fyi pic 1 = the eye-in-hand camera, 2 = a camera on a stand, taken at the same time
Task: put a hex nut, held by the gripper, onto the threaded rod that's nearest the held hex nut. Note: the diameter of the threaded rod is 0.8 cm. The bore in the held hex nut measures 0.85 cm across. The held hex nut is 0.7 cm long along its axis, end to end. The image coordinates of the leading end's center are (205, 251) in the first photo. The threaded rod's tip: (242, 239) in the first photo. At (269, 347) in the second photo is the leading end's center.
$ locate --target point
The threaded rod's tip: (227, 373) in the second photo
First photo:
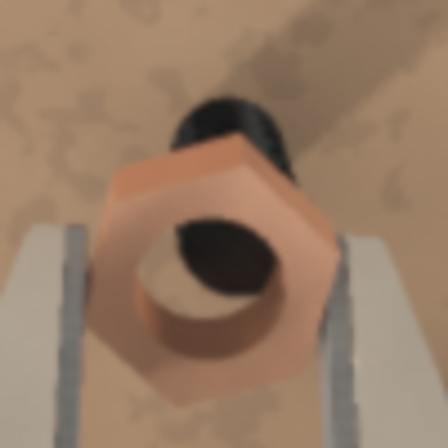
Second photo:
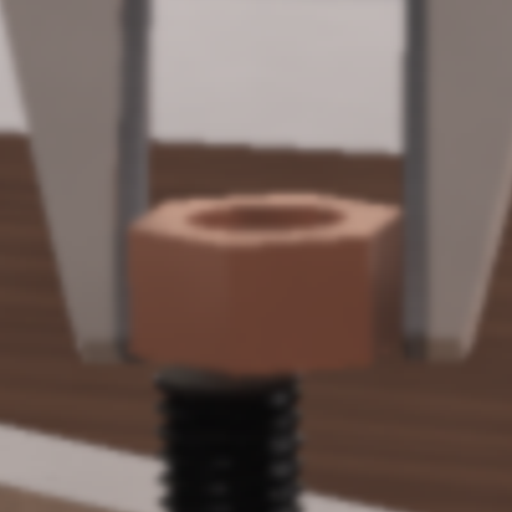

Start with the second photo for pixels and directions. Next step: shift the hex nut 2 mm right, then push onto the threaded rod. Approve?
Not yet. That move goes the wrong way. Shift the hex nut 2 mm left. Then push it straight on.
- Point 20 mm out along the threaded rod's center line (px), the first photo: (265, 362)
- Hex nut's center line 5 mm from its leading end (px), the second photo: (267, 252)
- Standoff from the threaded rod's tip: 1 mm
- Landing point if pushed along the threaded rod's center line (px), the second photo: (270, 371)
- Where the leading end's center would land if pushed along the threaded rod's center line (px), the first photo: (204, 244)

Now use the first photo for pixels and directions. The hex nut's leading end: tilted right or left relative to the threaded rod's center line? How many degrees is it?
0°
